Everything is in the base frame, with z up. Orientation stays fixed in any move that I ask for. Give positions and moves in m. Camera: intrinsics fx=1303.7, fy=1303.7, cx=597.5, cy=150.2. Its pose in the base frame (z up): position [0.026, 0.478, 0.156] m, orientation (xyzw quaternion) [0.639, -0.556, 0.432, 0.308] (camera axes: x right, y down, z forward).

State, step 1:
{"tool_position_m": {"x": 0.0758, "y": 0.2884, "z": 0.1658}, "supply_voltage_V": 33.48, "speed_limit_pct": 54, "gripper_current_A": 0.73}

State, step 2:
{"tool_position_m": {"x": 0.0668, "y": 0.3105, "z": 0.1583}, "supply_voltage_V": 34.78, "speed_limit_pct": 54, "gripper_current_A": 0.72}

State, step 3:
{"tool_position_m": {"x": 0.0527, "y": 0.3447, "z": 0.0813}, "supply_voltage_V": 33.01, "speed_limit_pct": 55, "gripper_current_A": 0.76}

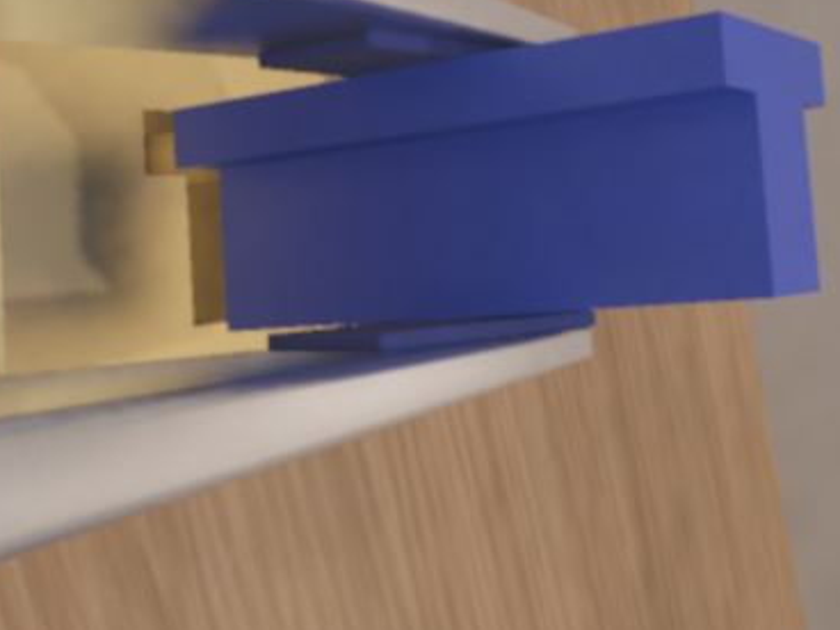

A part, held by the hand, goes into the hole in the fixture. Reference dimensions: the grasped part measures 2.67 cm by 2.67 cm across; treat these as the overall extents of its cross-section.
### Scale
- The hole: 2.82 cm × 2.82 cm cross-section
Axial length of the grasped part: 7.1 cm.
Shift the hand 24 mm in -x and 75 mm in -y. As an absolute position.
{"x": 0.0287, "y": 0.2697, "z": 0.0813}

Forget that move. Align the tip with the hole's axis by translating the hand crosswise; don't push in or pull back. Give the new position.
{"x": 0.0552, "y": 0.3372, "z": 0.0813}

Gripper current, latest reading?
0.76 A
